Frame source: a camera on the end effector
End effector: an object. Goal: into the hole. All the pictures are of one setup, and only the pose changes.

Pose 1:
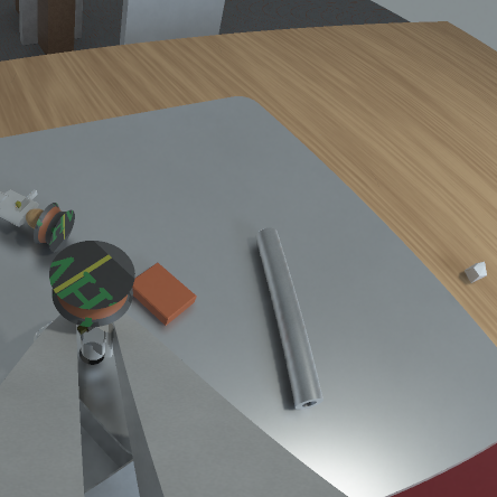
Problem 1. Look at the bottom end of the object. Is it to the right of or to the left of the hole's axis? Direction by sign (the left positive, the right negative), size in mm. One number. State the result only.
-0.3

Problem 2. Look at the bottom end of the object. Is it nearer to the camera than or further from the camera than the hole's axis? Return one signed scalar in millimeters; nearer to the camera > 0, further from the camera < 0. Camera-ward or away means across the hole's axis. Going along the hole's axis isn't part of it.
1.4

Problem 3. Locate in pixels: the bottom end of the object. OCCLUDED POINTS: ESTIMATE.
(93, 350)

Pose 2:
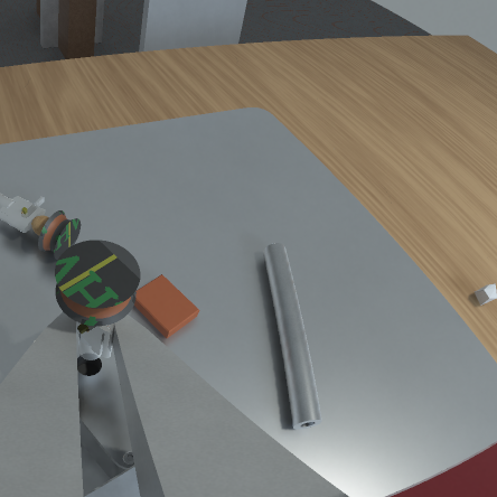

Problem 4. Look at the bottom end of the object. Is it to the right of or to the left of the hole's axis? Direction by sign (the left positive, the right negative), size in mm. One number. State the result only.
-0.1

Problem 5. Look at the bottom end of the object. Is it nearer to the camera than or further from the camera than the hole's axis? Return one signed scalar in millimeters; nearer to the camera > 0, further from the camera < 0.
-2.9

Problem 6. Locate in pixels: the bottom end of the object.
(90, 350)

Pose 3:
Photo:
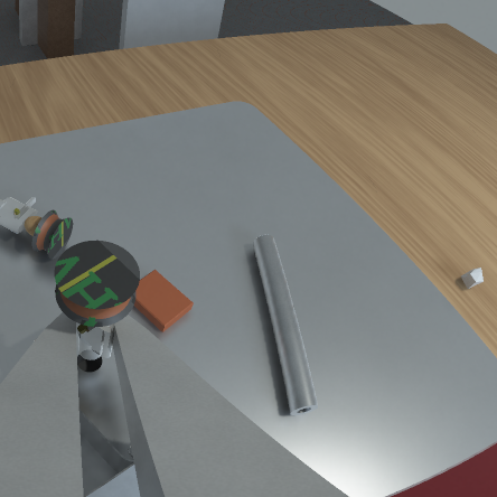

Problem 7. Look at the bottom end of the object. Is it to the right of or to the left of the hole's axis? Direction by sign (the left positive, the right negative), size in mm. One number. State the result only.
0.0

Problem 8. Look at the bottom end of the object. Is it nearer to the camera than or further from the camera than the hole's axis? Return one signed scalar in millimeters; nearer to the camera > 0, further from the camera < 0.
0.0

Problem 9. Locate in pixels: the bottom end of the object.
(90, 350)

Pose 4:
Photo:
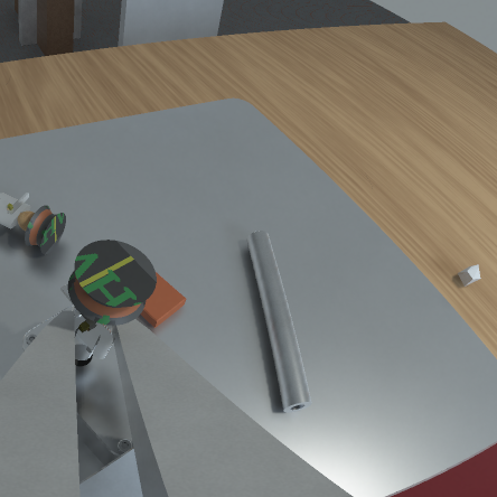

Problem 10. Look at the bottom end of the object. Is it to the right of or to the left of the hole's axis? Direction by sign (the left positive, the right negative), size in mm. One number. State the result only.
-0.2

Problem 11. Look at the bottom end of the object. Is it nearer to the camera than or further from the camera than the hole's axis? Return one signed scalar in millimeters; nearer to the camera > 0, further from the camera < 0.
2.2

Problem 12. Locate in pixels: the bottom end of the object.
(80, 350)

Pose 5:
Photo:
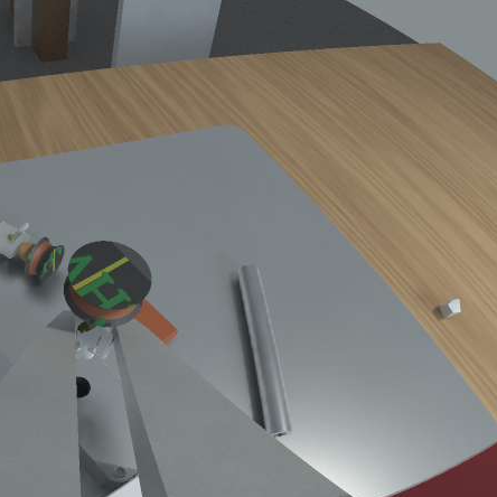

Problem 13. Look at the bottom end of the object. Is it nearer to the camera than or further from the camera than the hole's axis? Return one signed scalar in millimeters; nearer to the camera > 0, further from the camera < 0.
-5.1

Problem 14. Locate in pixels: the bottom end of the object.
(83, 350)

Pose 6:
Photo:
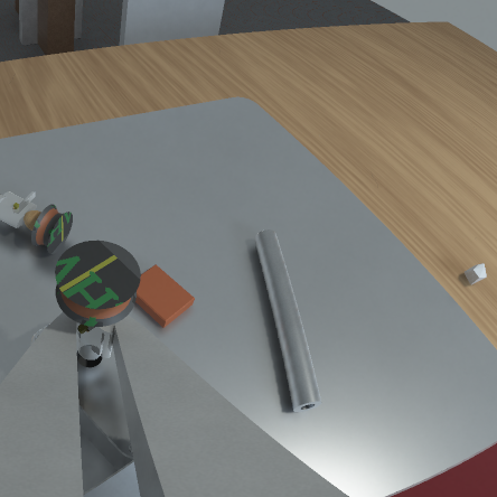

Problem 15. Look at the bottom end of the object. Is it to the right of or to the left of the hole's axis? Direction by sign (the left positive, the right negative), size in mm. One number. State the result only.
-0.1

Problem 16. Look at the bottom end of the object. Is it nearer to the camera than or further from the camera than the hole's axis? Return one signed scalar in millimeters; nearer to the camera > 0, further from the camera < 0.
0.3

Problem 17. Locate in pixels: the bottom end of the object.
(90, 350)

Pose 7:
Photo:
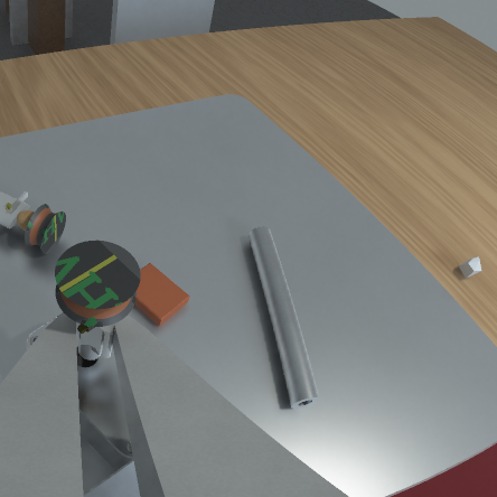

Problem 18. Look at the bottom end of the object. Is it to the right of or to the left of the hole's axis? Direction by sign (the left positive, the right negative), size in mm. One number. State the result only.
-1.8

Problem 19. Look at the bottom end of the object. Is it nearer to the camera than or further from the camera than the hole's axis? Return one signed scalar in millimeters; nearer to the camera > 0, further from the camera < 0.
-0.2

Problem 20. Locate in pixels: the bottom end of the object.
(90, 350)

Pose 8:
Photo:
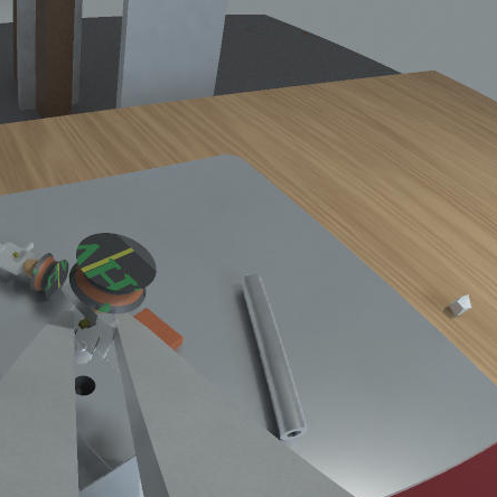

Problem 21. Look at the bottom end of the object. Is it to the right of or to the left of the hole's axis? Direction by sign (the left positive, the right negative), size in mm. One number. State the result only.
2.1

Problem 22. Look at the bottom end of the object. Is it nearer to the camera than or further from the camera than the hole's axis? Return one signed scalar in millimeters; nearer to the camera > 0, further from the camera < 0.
1.7

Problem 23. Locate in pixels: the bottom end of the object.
(79, 354)
